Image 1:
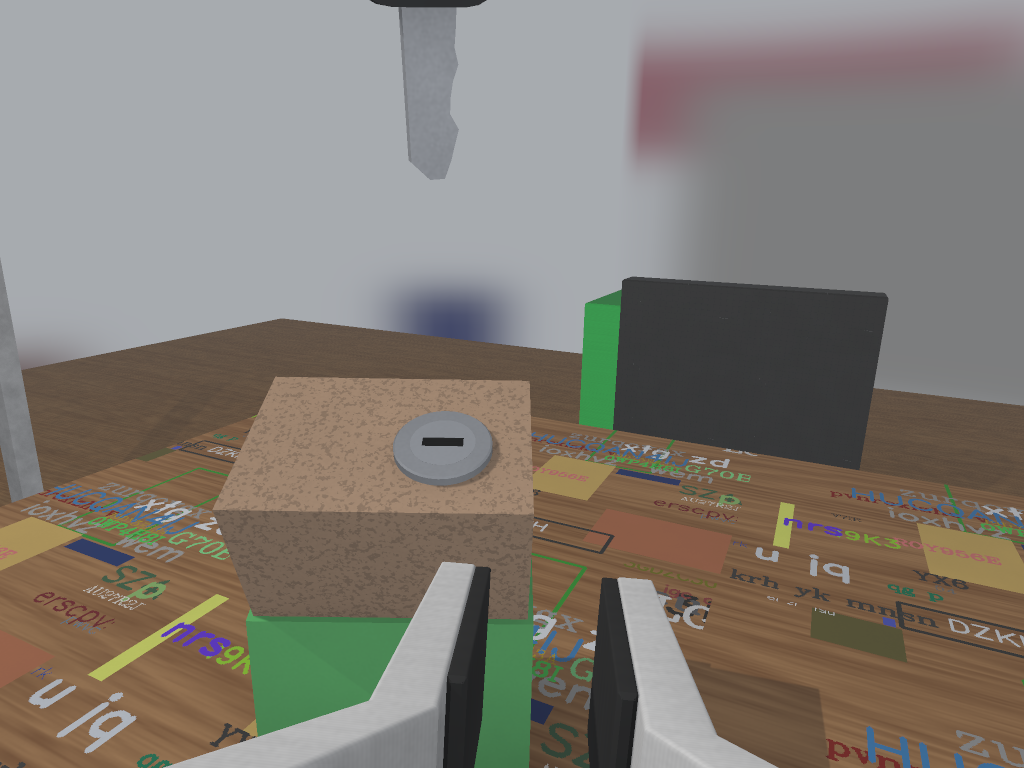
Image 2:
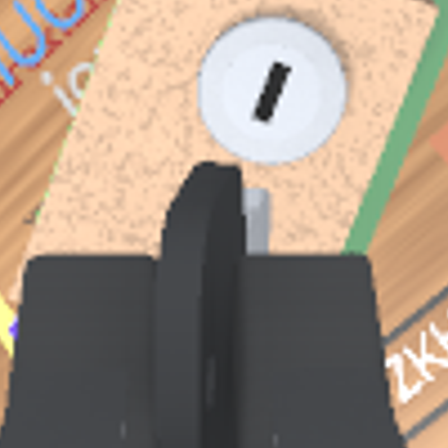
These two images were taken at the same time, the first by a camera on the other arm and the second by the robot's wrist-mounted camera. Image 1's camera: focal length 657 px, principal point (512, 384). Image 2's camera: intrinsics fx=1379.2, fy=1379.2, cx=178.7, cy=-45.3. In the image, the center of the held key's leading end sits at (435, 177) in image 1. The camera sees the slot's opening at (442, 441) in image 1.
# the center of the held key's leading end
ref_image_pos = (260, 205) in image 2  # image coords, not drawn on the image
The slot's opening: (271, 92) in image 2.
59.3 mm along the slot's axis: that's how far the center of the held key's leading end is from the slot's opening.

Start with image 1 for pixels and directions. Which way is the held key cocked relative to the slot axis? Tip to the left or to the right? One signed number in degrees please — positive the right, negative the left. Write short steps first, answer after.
Tip at (435, 177)
20 mm back along its center line: (429, 47)
If it were straight, that would be at (429, 49)
The difference has a component of 1.0 px to the right
At about 6.5 px/mm, that's 1.0 / 6.5 = 0.2 mm
Its back end leans asin(0.2 / 20) = 1° that way, so its tip points to the left
=> -1

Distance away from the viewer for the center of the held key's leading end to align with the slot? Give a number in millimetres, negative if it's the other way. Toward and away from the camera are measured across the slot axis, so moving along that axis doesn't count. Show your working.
Image 1: tip at (435, 177), slot at (442, 441)
Image 2: tip at (260, 205), slot at (271, 92)
Let g be the gap along the axis, d the offset away from image 1's camera, and s the offset to the right in image 1
s ≈ 1.6 mm
In image 1 it looks 45.2 mm out along the axis: 0.73 g + 0.68 d = 45.2
In image 2 it looks -1.8 mm across the axis (right is positive): -0.95 d + 0.3 s = -1.8
Solving: g = 59.7 mm, d = 2.4 mm
=> -2.4

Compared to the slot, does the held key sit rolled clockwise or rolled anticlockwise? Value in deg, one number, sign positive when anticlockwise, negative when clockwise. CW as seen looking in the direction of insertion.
21

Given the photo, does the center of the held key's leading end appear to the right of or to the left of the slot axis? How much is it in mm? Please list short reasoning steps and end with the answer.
Tip at (435, 177), slot at (442, 441)
Gap along the axis ≈ 59.3 mm
Pushed straight in, it lands at (449, 434)
Its miss has a component of 7.0 px to the right
Scale that way ≈ 4.46 px/mm
Offset = 7.0 / 4.46 = 1.6 mm
=> 1.6 mm right

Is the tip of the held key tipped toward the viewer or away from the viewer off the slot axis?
toward

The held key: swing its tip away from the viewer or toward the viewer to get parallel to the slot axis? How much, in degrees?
7 degrees away
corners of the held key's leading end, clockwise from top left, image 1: (426, 177), (441, 175), (444, 178), (430, 179)
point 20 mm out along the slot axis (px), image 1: (438, 370)
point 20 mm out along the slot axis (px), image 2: (273, 127)
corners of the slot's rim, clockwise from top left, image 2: (273, 60), (291, 67), (269, 124), (251, 117)
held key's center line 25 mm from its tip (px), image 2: (228, 284)
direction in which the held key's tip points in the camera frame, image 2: [0.17, -0.10, 0.98]
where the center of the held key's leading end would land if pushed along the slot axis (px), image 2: (258, 78)
